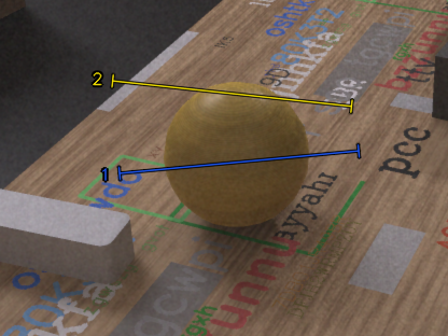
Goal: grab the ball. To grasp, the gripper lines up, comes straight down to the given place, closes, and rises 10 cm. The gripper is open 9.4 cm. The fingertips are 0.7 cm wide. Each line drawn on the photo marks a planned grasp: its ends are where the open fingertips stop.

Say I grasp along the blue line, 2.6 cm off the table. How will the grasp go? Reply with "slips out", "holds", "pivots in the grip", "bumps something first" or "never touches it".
holds
